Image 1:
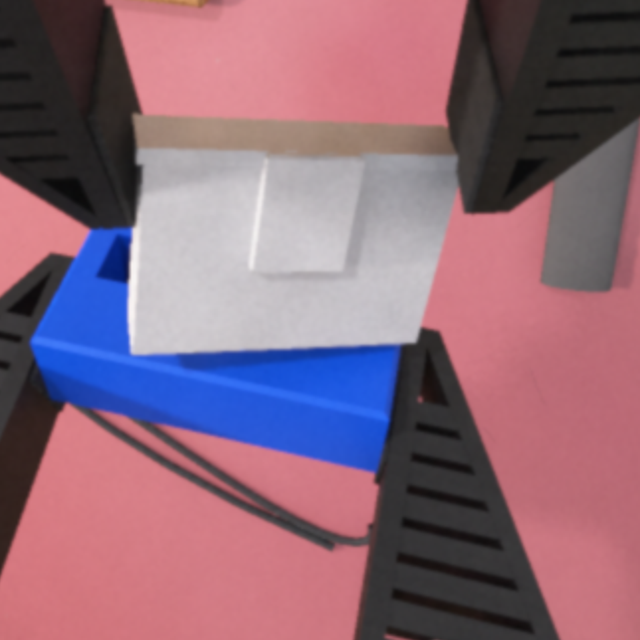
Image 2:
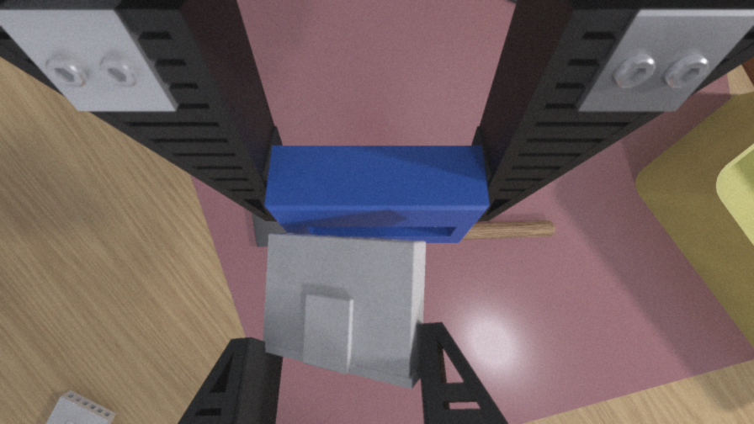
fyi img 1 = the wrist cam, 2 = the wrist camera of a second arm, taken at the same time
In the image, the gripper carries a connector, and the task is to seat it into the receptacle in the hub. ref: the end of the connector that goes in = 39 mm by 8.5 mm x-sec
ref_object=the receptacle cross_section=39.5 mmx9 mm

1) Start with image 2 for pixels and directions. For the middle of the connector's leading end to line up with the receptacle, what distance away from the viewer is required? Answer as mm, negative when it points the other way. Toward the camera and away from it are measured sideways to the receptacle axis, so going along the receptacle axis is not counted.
9.7

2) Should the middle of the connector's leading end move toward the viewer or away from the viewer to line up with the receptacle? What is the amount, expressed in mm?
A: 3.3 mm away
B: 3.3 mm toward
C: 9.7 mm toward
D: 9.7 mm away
D

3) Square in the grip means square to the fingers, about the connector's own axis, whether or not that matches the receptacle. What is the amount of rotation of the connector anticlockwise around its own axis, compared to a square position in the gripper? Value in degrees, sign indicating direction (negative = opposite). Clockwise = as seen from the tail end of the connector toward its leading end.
12

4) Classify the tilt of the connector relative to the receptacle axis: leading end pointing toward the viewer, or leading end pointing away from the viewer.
toward

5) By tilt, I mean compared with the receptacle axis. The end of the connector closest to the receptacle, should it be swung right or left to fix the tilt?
It should be swung left.

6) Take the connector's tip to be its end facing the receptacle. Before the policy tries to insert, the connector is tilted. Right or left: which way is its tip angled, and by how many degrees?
Right, 2 degrees

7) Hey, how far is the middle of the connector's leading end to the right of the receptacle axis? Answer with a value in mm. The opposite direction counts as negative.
-9.9

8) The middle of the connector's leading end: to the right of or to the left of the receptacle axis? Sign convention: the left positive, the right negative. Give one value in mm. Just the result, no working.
9.9

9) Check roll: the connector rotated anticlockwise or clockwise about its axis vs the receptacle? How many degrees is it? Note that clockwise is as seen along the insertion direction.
24 degrees anticlockwise

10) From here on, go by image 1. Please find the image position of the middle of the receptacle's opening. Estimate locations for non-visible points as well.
[228, 279]

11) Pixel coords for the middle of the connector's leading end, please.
[274, 329]

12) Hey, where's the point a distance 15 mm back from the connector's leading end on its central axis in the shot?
[289, 238]

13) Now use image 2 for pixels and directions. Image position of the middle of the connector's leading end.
[343, 236]

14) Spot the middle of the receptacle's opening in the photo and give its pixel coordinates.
[381, 231]

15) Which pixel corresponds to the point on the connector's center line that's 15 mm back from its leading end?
[340, 299]

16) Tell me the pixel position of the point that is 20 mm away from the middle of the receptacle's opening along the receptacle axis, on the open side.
[382, 306]

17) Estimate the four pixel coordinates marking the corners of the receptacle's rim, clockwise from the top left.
[306, 226], [457, 226], [450, 236], [312, 236]

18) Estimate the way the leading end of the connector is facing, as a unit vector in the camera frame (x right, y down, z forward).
[0.04, -1.00, 0.04]

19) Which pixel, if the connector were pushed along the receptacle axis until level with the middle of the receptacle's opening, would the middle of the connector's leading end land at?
[343, 219]

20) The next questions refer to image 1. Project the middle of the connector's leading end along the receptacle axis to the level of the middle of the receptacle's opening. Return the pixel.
[273, 347]
